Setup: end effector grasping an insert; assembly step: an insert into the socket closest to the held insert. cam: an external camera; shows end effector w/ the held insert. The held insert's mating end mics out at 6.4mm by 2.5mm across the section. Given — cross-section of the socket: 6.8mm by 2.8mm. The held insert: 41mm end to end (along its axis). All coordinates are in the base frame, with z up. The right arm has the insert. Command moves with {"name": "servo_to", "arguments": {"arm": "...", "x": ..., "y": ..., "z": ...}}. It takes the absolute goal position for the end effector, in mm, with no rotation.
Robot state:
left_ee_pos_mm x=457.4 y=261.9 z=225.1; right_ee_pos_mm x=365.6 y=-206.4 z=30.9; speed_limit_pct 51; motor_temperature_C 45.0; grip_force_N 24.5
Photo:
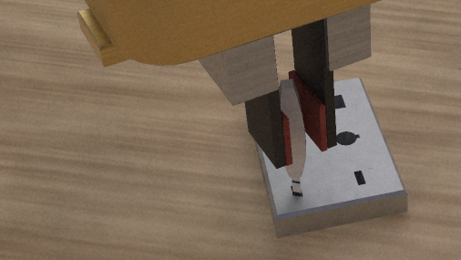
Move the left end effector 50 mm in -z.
{"name": "servo_to", "arguments": {"arm": "left", "x": 457.4, "y": 261.9, "z": 175.1}}

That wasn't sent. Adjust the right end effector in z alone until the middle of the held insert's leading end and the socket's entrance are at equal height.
{"name": "servo_to", "arguments": {"arm": "right", "x": 365.6, "y": -206.4, "z": 29.5}}
